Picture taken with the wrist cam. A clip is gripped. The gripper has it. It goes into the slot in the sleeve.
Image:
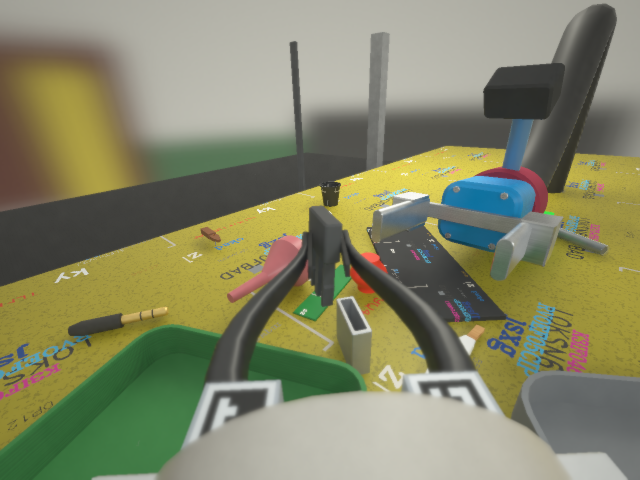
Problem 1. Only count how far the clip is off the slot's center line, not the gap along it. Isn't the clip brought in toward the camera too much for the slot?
No
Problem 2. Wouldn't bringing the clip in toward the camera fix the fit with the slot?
Yes
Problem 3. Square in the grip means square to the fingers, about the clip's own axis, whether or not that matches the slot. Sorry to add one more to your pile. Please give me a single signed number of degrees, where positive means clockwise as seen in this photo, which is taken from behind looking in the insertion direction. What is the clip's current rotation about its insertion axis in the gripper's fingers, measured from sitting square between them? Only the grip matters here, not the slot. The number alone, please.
-16
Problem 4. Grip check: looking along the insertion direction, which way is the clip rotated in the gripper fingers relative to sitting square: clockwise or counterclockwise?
Counterclockwise
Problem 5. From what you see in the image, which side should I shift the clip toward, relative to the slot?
The right
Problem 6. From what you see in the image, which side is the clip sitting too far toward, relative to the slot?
The left
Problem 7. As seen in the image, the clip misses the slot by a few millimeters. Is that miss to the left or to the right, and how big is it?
To the left, 18.2 mm
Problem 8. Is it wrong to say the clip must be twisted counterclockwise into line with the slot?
Yes
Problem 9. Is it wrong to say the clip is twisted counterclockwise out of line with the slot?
No
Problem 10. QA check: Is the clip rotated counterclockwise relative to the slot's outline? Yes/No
Yes
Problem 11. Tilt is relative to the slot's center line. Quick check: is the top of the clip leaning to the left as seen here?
No.
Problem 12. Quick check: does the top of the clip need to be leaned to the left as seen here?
Yes.
